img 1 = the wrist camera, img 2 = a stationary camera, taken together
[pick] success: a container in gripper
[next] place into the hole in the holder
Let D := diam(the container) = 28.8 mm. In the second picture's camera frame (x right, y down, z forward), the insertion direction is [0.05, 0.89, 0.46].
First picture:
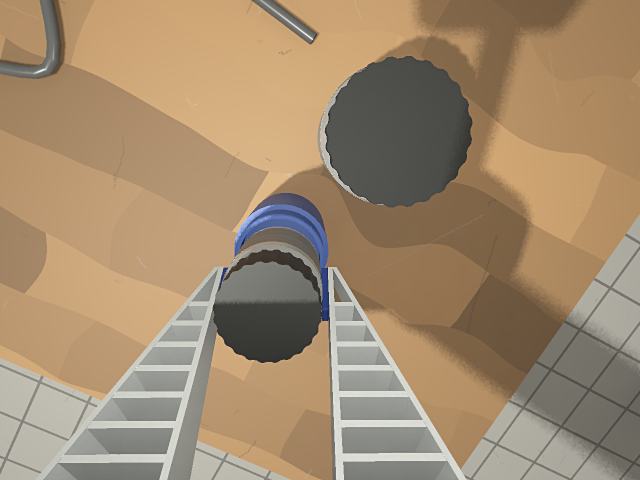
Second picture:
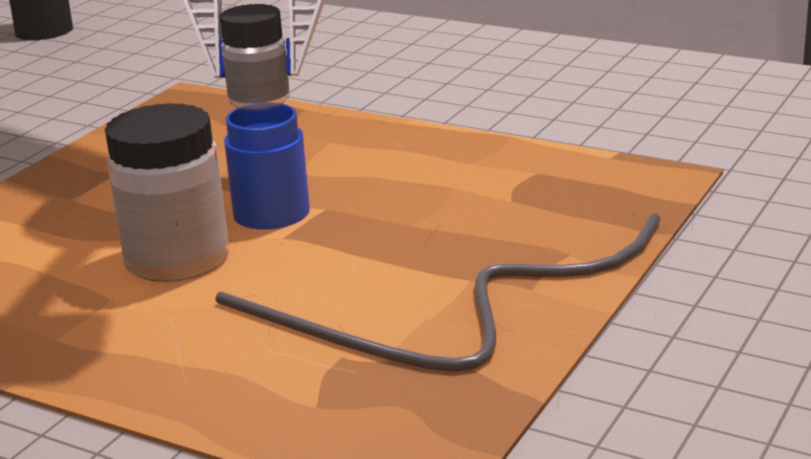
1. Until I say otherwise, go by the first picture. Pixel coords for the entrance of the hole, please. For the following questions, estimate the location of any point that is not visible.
(279, 258)
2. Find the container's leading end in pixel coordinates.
(278, 265)
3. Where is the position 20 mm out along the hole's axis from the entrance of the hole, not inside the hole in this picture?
(275, 275)
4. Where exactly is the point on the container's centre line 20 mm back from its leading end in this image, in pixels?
(274, 284)
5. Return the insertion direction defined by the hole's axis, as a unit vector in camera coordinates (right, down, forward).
[-0.03, -0.23, 0.97]
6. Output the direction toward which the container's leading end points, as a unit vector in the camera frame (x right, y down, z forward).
[-0.03, -0.23, 0.97]
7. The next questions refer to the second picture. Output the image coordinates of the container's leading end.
(259, 100)
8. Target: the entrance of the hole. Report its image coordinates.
(261, 115)
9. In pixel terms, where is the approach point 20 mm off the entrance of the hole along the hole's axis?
(256, 75)
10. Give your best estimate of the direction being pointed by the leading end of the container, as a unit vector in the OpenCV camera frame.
[0.05, 0.89, 0.46]
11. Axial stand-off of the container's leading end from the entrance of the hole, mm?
7 mm
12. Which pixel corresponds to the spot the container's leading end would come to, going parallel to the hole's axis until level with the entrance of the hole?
(260, 114)
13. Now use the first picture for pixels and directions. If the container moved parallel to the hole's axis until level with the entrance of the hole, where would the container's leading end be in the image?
(280, 259)
